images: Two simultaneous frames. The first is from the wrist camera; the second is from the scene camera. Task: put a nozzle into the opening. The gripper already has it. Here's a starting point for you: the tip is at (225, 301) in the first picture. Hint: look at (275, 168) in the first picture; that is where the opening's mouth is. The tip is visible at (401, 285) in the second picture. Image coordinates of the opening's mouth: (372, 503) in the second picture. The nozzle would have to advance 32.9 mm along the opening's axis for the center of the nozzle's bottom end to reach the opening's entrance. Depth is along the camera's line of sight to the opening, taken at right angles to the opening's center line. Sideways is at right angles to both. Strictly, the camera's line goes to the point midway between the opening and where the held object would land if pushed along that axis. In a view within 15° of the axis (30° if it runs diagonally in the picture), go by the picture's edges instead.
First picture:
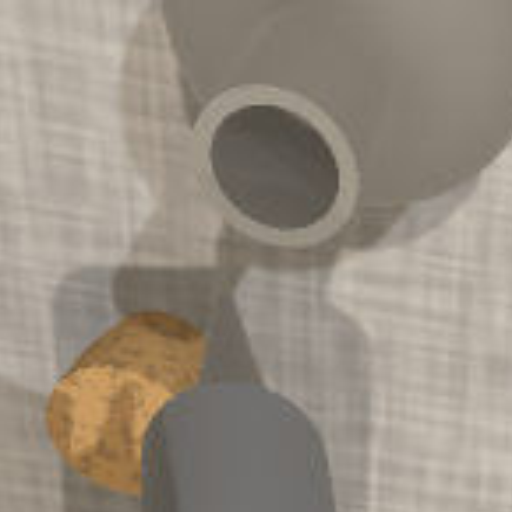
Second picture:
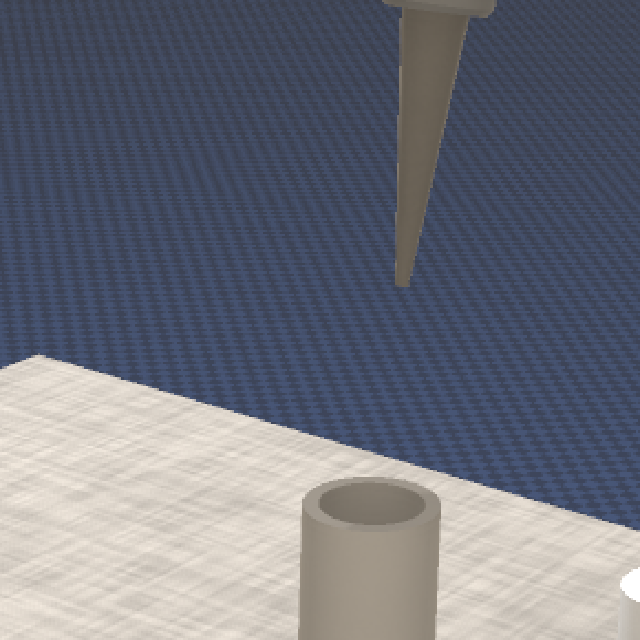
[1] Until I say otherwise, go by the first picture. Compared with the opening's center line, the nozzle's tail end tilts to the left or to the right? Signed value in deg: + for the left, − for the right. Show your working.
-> Tip at (225, 301)
30 mm back along its center line: (234, 422)
If it were straight, that would be at (161, 428)
The difference has a component of 61.2 px to the right
At about 11.96 px/mm, that's 61.2 / 11.96 = 5.1 mm
Its tail end leans asin(5.1 / 30) = 10° that way, so its tip points to the left
So: -10

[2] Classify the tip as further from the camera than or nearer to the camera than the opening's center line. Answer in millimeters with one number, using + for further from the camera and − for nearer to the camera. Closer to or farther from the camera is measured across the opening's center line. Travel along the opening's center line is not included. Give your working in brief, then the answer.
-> The first picture: tip at (225, 301), opening at (275, 168)
The second picture: tip at (401, 285), opening at (372, 503)
Let g be the gap along the axis, d the offset away from the first picture's camera, and s the offset to the right in the first picture
s ≈ 1.7 mm
In the first picture it looks 14.9 mm out along the axis: 0.37 g + 0.93 d - 0.01 s = 14.9
In the second picture it looks 29.6 mm out along the axis: 0.92 g - 0.34 d + 0.2 s = 29.6
Solving: g = 32.9 mm, d = 3.0 mm
So: 3.0

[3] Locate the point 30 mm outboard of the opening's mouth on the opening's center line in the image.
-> (226, 261)

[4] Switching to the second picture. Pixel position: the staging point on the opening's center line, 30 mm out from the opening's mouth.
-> (379, 301)

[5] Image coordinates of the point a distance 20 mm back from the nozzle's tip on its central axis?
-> (419, 139)

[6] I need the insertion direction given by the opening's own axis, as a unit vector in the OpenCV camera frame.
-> [-0.08, 0.95, 0.30]

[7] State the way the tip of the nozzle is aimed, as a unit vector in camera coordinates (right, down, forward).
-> [-0.13, 0.99, 0.10]

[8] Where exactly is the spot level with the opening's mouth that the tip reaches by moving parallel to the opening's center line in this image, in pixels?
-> (392, 508)

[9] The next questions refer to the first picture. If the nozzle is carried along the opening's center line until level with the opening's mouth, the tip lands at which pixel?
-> (278, 196)

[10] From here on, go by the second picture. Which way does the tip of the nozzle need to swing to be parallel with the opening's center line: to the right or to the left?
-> Right

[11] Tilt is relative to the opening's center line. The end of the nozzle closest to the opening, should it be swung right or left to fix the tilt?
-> It should be swung right.

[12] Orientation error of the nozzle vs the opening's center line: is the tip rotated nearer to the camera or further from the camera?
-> Nearer
